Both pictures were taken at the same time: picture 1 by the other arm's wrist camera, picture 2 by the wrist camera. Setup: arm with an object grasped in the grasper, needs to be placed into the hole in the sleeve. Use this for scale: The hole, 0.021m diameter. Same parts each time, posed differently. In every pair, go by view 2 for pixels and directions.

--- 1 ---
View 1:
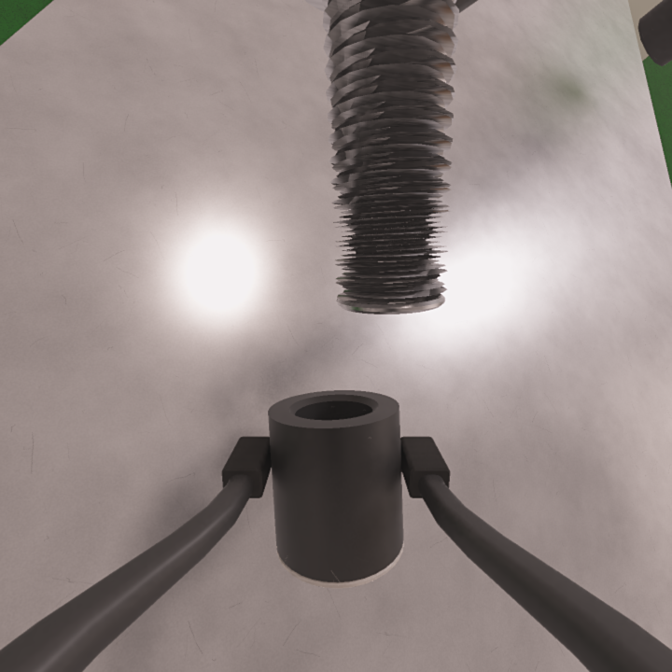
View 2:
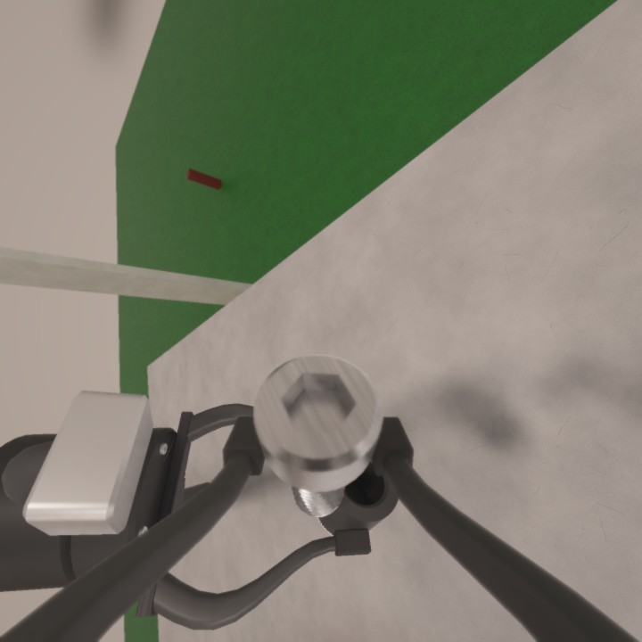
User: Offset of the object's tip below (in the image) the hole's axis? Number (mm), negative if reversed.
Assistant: 14
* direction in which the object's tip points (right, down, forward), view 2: [-0.01, 0.68, 0.73]
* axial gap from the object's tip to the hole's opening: 27 mm

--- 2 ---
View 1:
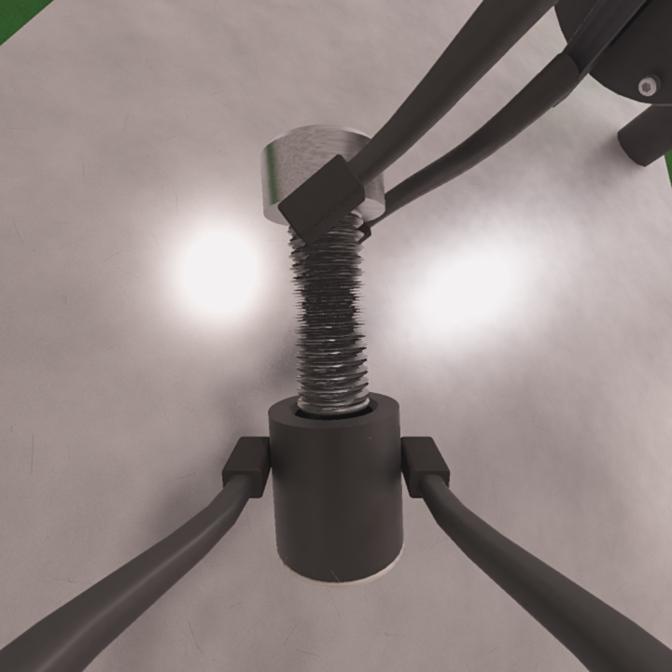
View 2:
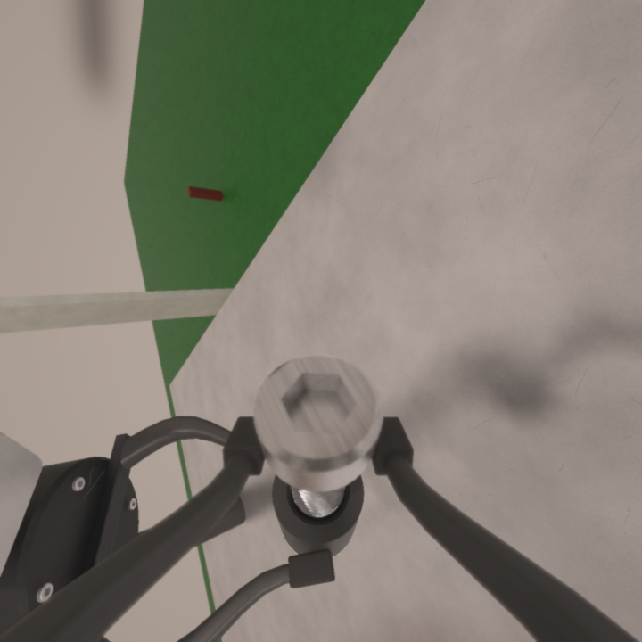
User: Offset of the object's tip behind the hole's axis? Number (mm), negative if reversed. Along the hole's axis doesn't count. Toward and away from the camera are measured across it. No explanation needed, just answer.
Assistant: 0
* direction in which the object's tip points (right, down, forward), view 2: [-0.01, 0.68, 0.73]
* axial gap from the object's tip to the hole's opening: 0 mm

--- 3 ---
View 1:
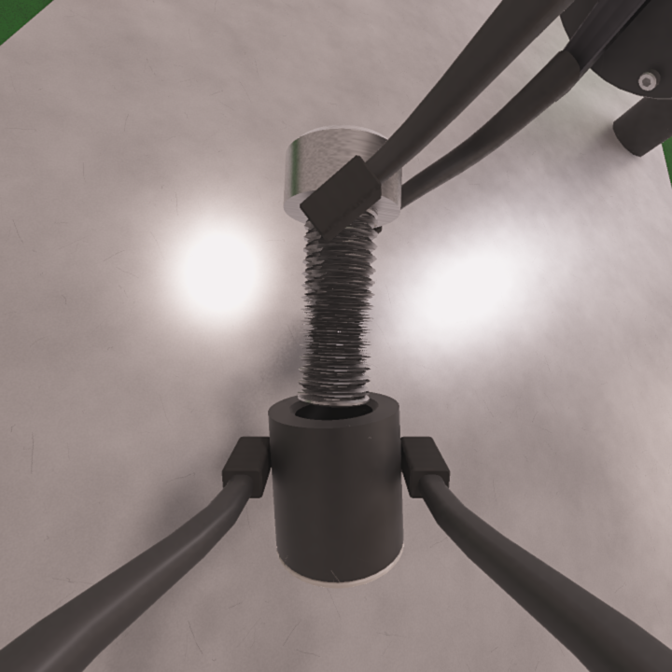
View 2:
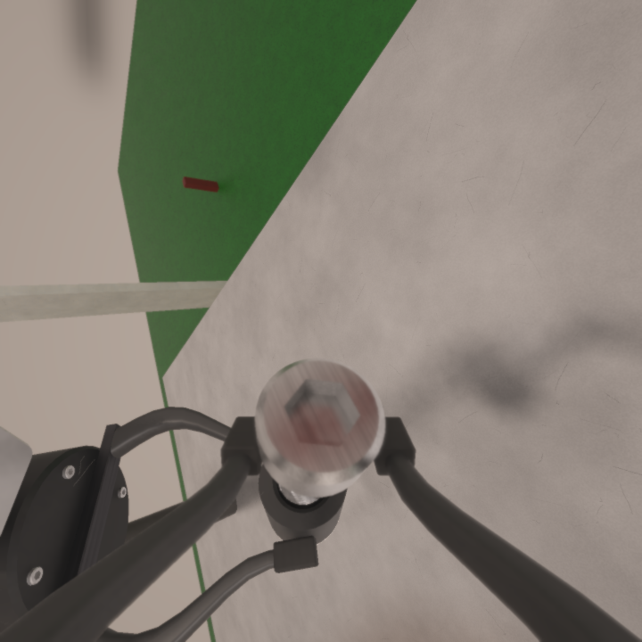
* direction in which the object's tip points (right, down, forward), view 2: [-0.11, 0.61, 0.79]
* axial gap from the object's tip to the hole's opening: 2 mm

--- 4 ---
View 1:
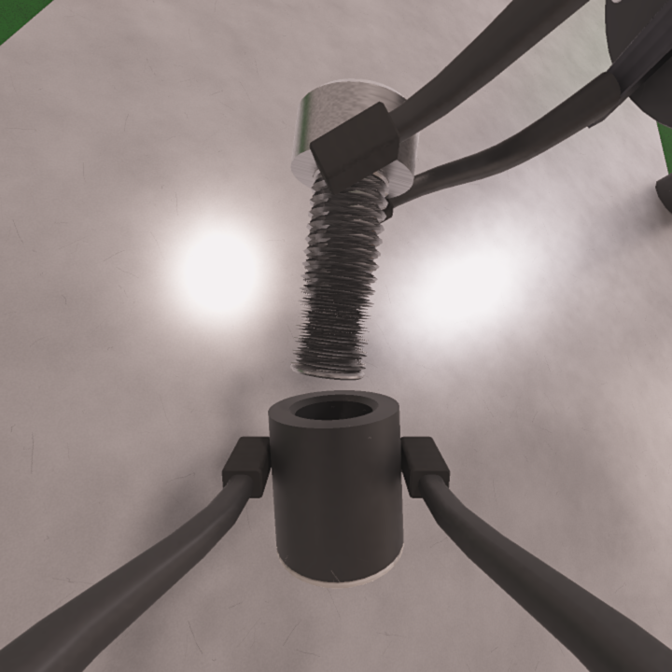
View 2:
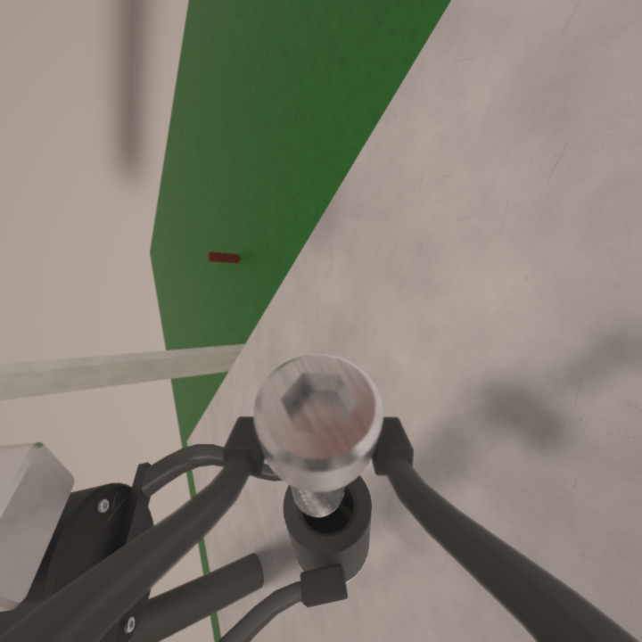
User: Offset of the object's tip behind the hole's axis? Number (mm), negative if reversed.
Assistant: 1
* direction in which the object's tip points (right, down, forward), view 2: [-0.01, 0.68, 0.73]
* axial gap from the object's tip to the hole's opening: 9 mm

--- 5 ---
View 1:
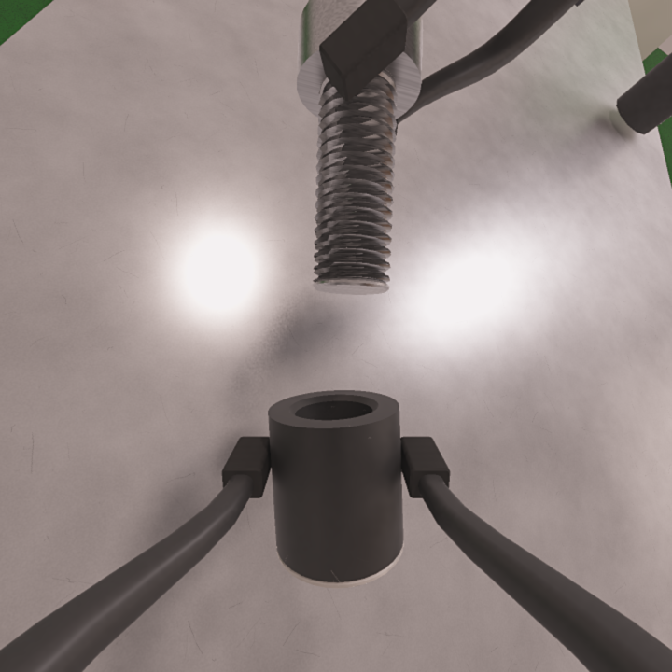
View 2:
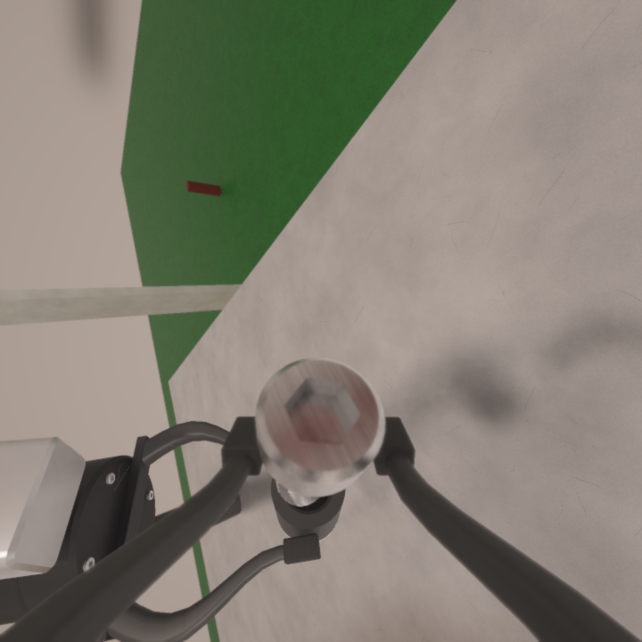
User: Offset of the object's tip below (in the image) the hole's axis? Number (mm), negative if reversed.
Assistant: 6
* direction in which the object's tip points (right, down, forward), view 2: [-0.12, 0.61, 0.78]
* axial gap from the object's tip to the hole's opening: 31 mm
